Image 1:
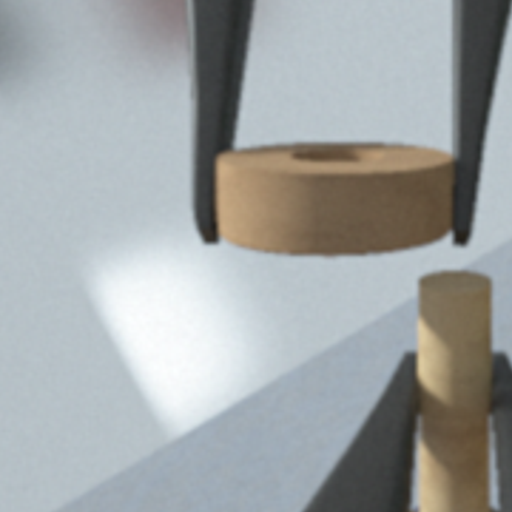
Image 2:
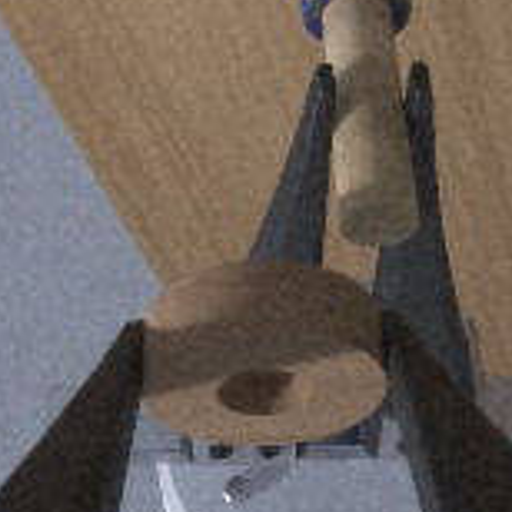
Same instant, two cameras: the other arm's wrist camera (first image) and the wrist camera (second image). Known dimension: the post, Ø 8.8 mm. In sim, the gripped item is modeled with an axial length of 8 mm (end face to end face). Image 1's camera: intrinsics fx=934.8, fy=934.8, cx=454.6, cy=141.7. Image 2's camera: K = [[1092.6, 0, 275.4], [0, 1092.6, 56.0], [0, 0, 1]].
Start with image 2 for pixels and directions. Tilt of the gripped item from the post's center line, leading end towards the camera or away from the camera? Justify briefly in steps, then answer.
If it were straight, the gripped item would be seen about 63° from end-on
It's seen about 60° from end-on
Its tail end leans 63 - 60 = 3° towards the camera, so its leading end points away from the camera
Final answer: away

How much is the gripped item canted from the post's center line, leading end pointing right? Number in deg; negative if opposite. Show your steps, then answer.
Leading end at (262, 322)
10 mm back along its center line: (265, 410)
If it were straight, that would be at (264, 412)
The difference has a component of 1.4 px right
At about 9.78 px/mm, that's 1.4 / 9.78 = 0.1 mm
Its tail end leans asin(0.1 / 10) = 1° that way, so its leading end points left
Final answer: -1

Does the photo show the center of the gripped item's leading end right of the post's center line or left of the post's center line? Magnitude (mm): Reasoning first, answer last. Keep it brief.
Leading end at (262, 322), post at (379, 226)
Gap along the axis ≈ 7.9 mm
Pushed straight on, it lands at (260, 258)
Its miss has a component of 120.4 px left
Scale that way ≈ 9.02 px/mm
Offset = 120.4 / 9.02 = 13.3 mm
Final answer: 13.3 mm left

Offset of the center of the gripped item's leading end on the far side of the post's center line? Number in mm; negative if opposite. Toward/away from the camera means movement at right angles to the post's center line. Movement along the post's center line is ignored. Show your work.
Image 2: leading end at (262, 322), post at (379, 226)
Image 1: leading end at (337, 229), post at (455, 281)
Let g be the gap along the axis, d the offset away from image 2's camera, and s the offset to the right in image 2
s ≈ -13.4 mm
In image 2 it looks 9.1 mm out along the axis: 0.85 g + 0.53 d + 0.03 s = 9.1
In image 1 it looks 5.6 mm out along the axis: 0.95 g - 0.31 d + 0.02 s = 5.6
Solving: g = 7.9 mm, d = 5.3 mm
Final answer: 5.3
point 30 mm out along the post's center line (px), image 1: (455, 24)
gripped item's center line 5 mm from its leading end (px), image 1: (337, 184)
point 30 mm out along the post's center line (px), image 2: (409, 508)
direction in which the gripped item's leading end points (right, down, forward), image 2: [-0.04, -0.73, 0.69]
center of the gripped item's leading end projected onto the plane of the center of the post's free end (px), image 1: (338, 298)

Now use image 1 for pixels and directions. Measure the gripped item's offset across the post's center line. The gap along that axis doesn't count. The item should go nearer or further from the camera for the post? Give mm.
Further, 5.5 mm.

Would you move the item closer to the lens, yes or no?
No
